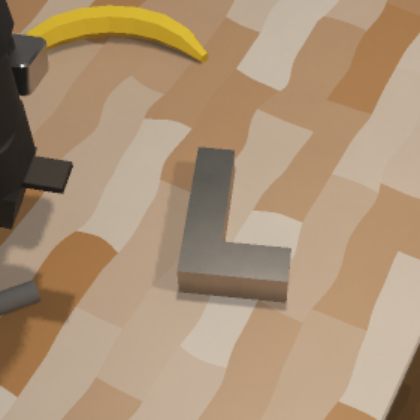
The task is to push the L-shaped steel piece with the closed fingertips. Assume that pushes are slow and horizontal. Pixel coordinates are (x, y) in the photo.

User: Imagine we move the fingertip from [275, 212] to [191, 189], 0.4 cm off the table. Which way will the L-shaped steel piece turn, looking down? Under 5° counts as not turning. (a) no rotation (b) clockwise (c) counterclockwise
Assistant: c

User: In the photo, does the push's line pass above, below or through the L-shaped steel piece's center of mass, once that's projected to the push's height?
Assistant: Above it

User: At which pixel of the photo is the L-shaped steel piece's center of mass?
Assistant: [221, 235]

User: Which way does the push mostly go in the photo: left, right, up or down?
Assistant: left
